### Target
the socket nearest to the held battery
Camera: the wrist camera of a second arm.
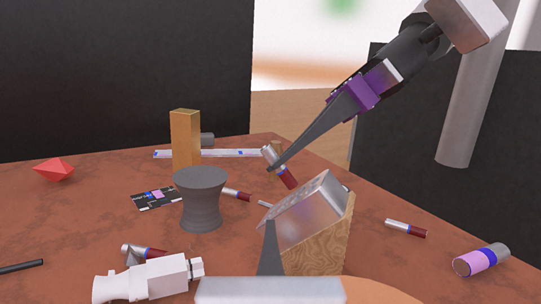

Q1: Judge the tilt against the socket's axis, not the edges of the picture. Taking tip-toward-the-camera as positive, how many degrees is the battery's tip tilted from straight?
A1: -11 degrees
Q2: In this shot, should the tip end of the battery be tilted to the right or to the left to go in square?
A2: It should be tilted to the right.
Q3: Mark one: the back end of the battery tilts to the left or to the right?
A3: right
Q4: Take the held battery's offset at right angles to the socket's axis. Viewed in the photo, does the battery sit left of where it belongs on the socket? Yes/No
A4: Yes
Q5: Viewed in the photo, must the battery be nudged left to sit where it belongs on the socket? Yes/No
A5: No
